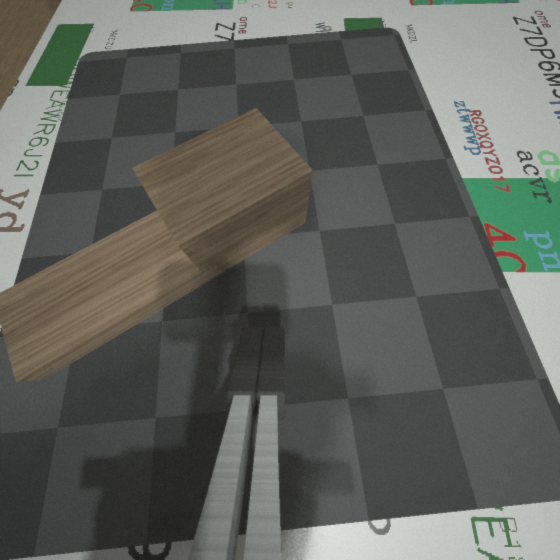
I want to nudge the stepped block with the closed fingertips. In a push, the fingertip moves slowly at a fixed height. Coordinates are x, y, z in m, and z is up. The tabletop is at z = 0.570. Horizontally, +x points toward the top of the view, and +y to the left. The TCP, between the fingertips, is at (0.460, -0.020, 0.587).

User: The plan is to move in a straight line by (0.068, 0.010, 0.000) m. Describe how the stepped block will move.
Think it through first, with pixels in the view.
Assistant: The push goes from (264, 339) to (250, 217).
In the view, it goes mostly up.
The center of mass is at (193, 226).
The push's line passes right of the center of mass.
Pushing up, right of the center of mass, turns it counterclockwise.
Answer: It slides, and turns counterclockwise by about 15° (seen from above).

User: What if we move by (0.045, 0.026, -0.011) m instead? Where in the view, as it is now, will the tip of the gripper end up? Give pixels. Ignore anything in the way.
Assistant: (222, 261)
